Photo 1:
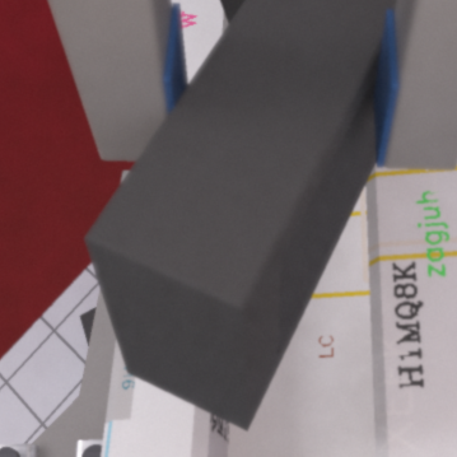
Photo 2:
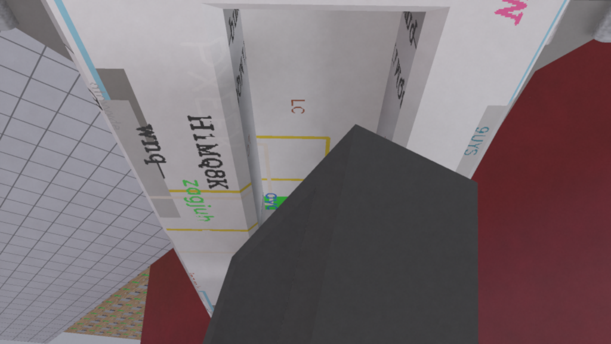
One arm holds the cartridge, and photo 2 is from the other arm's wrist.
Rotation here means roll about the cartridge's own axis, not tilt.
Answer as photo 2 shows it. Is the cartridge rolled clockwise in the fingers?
yes
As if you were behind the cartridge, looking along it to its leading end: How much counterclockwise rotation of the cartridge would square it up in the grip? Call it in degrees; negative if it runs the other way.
23.6
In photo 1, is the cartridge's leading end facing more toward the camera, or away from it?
away
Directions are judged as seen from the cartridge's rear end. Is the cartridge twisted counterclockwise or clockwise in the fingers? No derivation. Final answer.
clockwise
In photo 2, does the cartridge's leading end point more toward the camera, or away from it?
away
